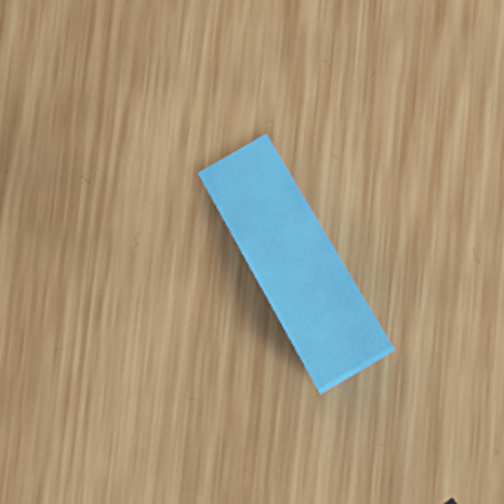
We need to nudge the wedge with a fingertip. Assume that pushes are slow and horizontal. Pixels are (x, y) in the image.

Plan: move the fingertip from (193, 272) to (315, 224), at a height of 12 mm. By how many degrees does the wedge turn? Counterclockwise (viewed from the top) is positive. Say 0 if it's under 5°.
-44
